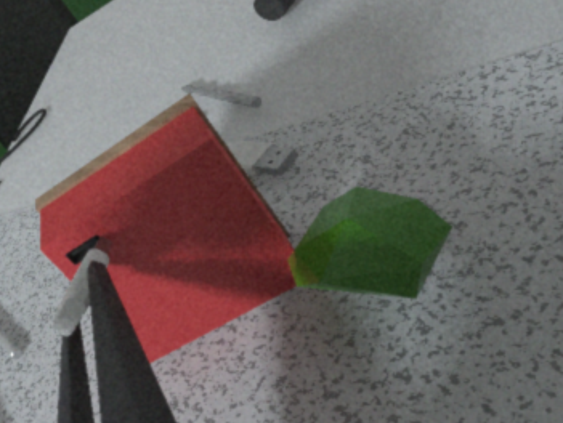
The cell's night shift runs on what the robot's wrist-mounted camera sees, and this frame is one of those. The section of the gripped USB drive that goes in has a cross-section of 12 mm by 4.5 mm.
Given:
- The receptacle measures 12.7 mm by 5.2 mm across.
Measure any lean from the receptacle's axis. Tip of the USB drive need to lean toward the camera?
Yes
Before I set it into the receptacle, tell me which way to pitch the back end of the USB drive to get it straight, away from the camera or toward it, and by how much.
Away from the camera by 9.5°
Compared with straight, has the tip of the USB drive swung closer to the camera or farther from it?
farther
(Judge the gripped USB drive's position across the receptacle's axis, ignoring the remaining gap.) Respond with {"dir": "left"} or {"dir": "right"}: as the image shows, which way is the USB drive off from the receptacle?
{"dir": "right"}
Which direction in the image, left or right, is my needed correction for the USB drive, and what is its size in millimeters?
Left, 4.1 mm
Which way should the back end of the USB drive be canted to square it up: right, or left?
It should be canted right.
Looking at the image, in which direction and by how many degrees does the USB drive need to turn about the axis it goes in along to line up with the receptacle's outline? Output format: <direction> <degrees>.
clockwise 28.7
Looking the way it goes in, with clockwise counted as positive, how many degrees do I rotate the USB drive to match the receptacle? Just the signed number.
+28.7
